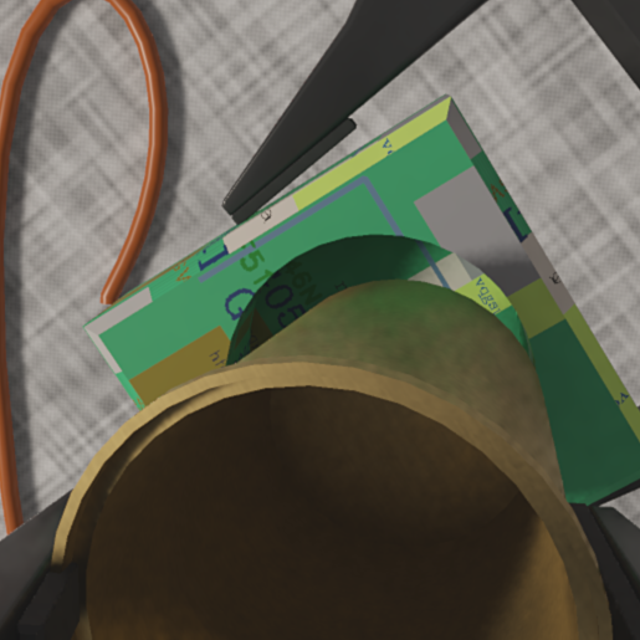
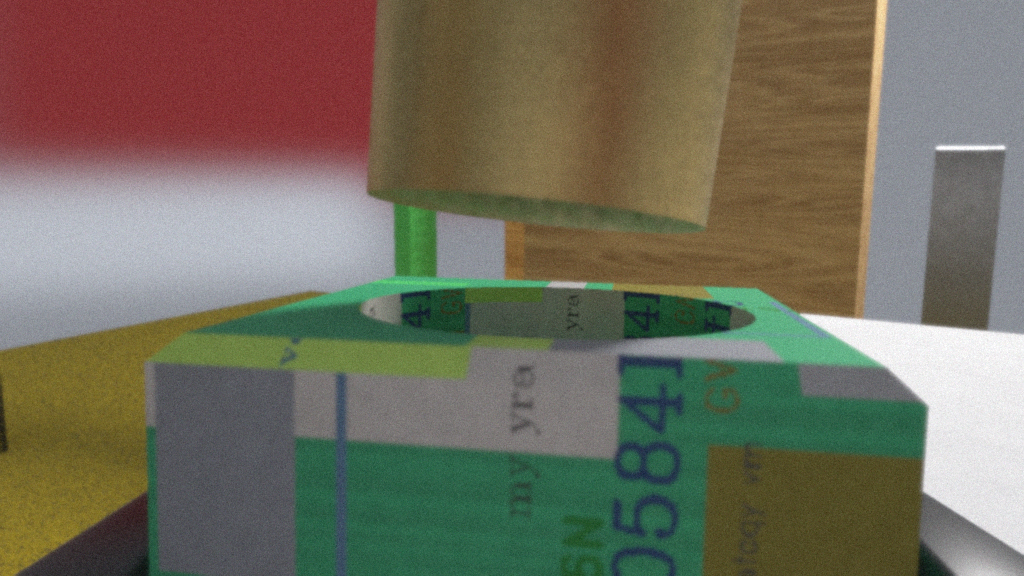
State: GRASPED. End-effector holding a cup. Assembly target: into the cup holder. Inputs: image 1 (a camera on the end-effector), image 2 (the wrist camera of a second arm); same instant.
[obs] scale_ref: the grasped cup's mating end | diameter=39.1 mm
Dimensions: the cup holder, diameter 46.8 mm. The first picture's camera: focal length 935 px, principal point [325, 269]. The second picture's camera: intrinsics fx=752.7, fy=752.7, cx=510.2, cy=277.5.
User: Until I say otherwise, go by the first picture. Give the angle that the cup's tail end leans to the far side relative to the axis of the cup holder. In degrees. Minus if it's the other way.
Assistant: 0
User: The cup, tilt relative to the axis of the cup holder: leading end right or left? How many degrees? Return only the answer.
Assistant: Right, 7°
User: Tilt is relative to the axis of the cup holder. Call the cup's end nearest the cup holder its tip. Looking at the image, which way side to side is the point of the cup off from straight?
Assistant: Right
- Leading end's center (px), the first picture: [401, 417]
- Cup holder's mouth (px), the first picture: [378, 387]
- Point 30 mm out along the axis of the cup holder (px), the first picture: [368, 468]
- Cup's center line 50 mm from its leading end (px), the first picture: [326, 608]
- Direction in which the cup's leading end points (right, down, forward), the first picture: [0.21, -0.18, 0.96]
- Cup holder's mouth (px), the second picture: [554, 306]
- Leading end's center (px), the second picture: [535, 213]
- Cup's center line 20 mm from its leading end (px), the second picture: [553, 43]
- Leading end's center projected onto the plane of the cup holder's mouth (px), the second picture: [532, 308]
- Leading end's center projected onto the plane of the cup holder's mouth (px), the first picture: [402, 391]
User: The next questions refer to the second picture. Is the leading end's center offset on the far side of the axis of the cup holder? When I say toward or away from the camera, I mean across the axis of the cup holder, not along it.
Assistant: No
